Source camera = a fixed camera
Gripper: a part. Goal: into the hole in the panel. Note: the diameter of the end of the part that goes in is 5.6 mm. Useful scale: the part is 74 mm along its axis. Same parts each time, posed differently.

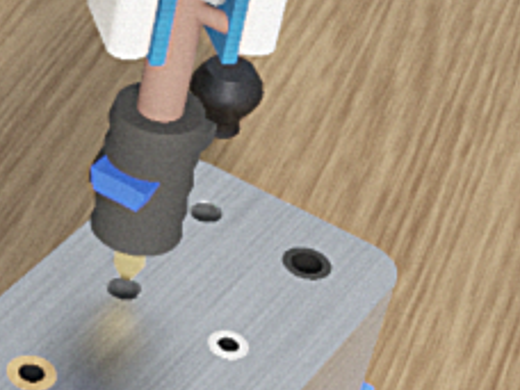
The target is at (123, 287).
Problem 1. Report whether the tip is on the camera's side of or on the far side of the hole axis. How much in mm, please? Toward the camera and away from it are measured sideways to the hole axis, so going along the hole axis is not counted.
0.0 mm
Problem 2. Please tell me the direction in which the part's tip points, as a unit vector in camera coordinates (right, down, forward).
[-0.07, 0.79, 0.61]

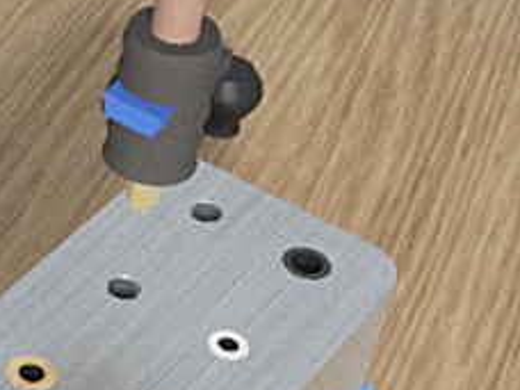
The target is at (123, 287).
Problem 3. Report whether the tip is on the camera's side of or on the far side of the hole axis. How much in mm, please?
0.1 mm to the far side
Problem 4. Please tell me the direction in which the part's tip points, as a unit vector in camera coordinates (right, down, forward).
[-0.07, 0.79, 0.61]

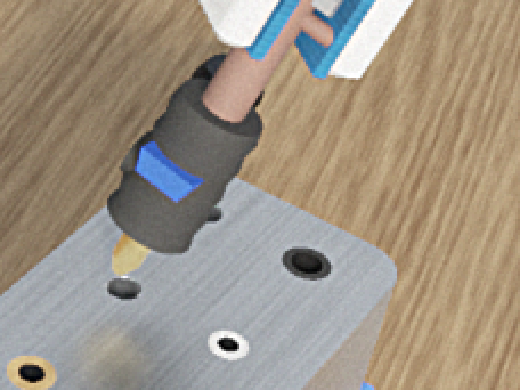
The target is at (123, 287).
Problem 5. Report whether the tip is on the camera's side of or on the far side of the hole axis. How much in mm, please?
4.1 mm to the camera's side
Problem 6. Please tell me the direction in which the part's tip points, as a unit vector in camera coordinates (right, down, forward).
[-0.39, 0.76, 0.53]

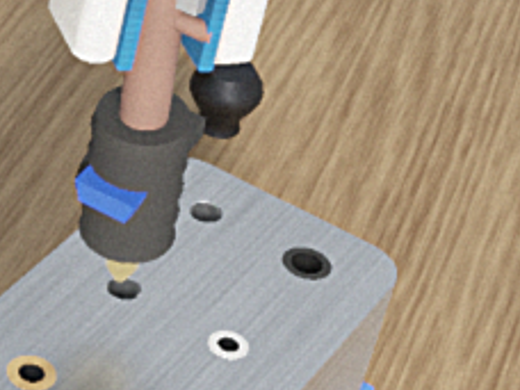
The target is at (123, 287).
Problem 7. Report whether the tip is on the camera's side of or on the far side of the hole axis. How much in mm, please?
8.3 mm to the camera's side
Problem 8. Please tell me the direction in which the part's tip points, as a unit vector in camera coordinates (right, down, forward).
[-0.01, 0.74, 0.68]

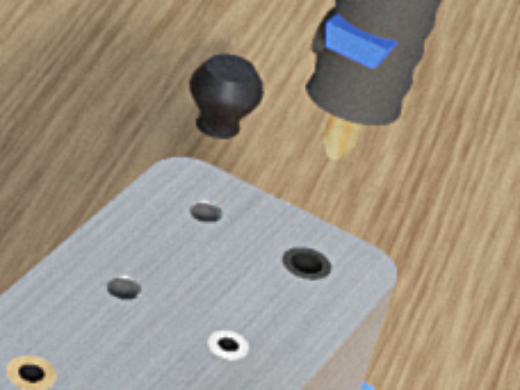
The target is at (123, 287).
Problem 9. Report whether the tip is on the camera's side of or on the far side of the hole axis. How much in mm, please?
13.5 mm to the far side
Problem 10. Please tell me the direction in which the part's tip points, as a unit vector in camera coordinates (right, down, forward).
[-0.15, 0.82, 0.55]

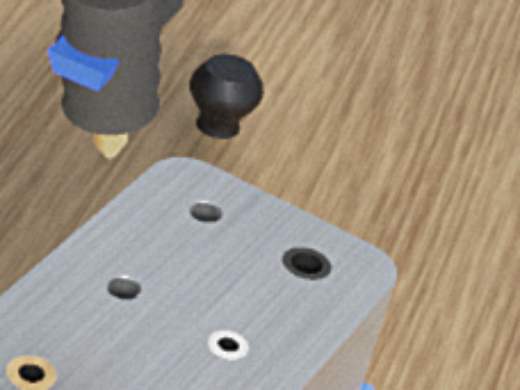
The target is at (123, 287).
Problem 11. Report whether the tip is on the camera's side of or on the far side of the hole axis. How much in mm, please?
2.6 mm to the far side
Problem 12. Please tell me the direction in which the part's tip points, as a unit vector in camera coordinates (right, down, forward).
[0.08, 0.73, 0.68]

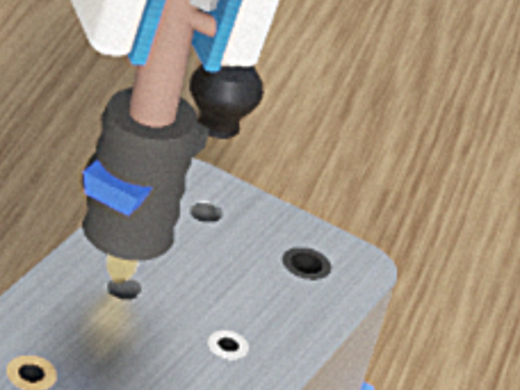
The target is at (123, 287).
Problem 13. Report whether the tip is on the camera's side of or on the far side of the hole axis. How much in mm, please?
0.4 mm to the far side
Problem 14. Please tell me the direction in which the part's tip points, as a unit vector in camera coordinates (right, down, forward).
[-0.07, 0.79, 0.61]
